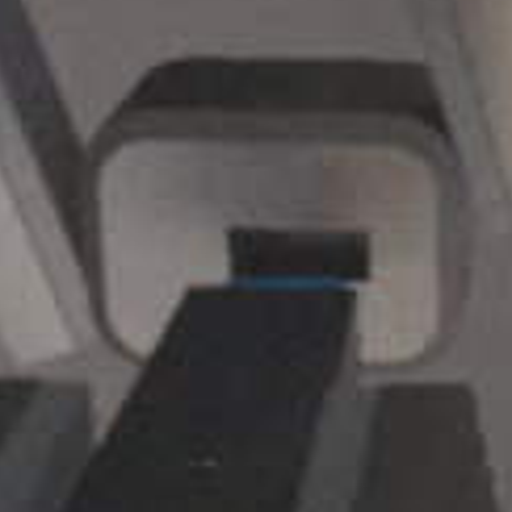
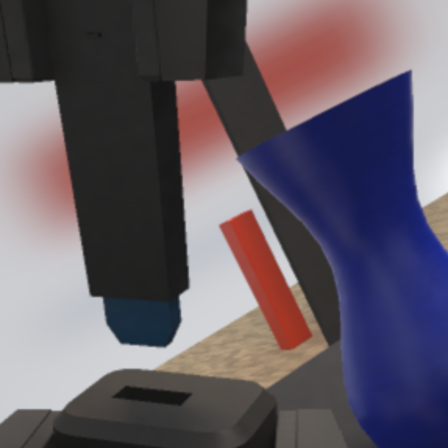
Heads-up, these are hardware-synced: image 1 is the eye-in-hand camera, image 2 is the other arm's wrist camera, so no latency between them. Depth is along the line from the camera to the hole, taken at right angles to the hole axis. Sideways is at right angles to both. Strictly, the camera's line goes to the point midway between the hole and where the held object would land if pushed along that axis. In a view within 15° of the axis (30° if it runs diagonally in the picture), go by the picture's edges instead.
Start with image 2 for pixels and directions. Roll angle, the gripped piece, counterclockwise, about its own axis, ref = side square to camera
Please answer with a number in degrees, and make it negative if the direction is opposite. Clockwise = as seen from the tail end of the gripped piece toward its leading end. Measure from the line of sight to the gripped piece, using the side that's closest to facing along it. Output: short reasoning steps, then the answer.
Across its leading end, its midline runs from (124, 341) to (168, 345)
Square to the camera, that would run from (121, 345) to (171, 340)
So it's rolled about 29° clockwise
Answer: -29
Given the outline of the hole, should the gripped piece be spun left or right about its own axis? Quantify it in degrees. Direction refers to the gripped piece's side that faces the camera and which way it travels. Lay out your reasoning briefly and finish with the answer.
Across its leading end, its midline runs from (124, 341) to (168, 345)
Matched to the hole, that would run from (124, 341) to (168, 345)
So it's rolled about 0°
Answer: 0 deg
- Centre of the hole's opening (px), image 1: (299, 255)
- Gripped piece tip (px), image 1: (288, 294)
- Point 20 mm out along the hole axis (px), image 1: (251, 374)
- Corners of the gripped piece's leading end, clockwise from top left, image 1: (240, 278), (334, 279), (335, 309), (241, 308)
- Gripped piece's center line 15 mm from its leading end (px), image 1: (253, 391)
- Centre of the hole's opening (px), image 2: (152, 395)
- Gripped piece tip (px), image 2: (146, 343)
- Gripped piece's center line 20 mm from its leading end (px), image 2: (124, 158)
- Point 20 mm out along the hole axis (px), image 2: (132, 222)
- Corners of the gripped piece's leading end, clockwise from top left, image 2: (120, 344), (128, 338), (172, 342), (165, 348)
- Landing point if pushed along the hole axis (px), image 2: (152, 394)
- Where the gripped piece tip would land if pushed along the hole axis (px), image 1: (301, 259)
